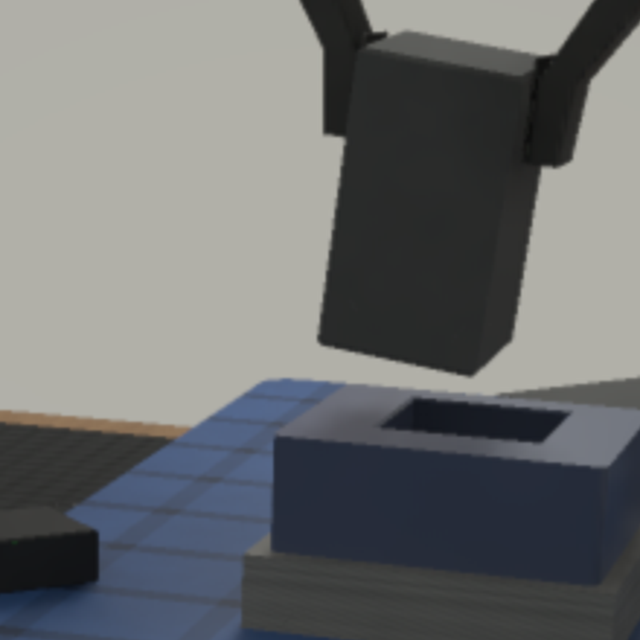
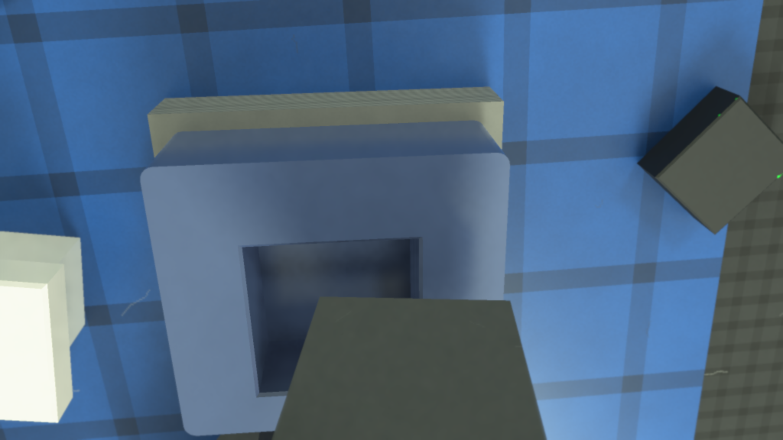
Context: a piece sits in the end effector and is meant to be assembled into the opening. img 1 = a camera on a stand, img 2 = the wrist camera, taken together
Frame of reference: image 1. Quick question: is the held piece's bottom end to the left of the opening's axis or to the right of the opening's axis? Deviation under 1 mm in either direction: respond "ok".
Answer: Left
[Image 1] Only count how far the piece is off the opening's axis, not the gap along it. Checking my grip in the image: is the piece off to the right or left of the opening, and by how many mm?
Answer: Left, 16 mm
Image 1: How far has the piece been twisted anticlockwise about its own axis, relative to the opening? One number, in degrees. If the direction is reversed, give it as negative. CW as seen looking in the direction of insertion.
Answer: -1
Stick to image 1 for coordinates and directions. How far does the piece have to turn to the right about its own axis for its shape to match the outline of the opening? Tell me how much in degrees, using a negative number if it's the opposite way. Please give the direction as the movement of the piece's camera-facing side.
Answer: 1
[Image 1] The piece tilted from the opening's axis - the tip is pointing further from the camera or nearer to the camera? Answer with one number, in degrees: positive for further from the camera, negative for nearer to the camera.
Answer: 5
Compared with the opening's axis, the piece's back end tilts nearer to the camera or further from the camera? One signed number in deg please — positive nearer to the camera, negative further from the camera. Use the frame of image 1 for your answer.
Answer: 5
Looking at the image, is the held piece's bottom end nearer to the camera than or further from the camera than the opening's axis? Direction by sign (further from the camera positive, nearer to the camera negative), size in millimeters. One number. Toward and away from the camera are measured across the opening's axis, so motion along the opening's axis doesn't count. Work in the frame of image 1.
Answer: 10
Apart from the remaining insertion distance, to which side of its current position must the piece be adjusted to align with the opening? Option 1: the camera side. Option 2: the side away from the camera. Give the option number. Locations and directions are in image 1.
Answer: 1
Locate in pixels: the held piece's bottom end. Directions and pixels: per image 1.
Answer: (416, 345)
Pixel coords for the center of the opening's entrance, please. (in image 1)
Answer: (474, 419)
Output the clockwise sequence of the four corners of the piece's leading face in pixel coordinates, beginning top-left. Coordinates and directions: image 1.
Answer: (322, 345), (364, 314), (506, 344), (471, 377)
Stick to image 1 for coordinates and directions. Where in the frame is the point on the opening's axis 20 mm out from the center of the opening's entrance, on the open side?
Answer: (479, 341)
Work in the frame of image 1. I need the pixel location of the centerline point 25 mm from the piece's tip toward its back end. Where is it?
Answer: (430, 249)
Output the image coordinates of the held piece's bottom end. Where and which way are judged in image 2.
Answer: (413, 377)
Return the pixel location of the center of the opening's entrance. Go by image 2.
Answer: (335, 320)
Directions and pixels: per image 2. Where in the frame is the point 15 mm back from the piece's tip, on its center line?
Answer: (412, 417)
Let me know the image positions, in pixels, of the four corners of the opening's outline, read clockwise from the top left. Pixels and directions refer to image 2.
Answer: (241, 248), (419, 239), (420, 385), (258, 394)
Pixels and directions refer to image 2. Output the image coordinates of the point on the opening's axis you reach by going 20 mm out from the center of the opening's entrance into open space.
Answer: (335, 368)
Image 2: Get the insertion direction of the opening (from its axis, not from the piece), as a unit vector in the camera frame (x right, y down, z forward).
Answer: [-0.07, -0.39, 0.92]
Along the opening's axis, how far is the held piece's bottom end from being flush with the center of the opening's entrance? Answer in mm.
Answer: 17 mm
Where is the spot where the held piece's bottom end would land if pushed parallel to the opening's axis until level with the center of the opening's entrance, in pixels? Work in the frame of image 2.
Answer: (407, 338)
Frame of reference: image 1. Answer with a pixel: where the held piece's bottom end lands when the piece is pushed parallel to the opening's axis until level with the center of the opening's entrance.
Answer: (412, 408)
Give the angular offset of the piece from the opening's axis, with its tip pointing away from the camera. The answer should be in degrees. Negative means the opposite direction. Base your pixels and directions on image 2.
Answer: 4
